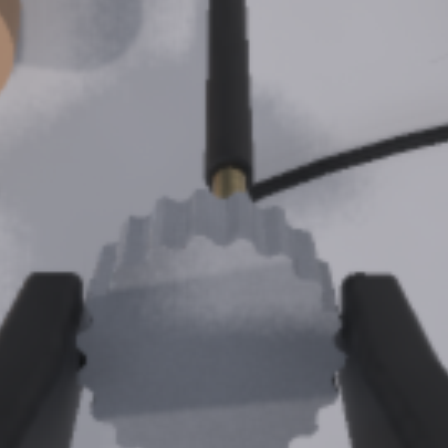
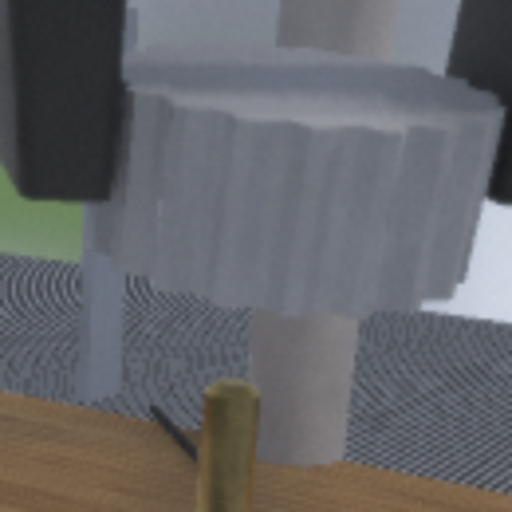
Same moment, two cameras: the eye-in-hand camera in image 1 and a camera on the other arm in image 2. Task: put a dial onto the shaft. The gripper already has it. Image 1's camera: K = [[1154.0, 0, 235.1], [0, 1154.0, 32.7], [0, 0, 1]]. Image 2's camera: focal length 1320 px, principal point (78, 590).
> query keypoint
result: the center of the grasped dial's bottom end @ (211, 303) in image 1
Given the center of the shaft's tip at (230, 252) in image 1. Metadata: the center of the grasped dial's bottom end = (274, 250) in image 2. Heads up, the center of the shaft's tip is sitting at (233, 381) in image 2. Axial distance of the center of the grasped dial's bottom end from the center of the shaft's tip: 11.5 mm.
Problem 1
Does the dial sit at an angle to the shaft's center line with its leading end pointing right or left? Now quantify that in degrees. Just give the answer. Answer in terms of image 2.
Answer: left, 3°
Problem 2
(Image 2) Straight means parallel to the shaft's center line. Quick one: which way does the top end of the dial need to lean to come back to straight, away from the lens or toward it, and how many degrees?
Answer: Away from the lens, 10°
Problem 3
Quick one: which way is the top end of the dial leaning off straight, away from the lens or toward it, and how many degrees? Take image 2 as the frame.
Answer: Toward the lens, 10°
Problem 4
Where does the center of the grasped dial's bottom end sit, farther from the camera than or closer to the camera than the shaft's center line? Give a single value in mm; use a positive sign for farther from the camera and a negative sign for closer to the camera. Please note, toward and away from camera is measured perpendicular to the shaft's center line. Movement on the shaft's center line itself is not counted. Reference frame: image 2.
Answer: +0.6
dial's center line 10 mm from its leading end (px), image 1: (210, 343)
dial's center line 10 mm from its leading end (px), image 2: (292, 130)
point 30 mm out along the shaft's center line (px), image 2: (263, 14)
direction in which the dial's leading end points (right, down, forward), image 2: [-0.07, 0.84, 0.53]
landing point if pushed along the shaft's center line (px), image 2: (262, 382)
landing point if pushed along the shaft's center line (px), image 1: (211, 250)
